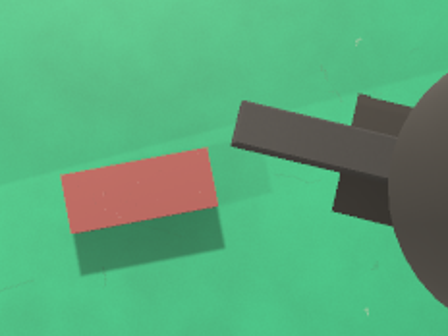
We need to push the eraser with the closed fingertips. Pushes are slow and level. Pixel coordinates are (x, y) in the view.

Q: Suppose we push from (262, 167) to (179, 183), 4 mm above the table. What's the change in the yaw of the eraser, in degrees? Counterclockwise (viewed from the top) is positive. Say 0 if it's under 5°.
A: 0
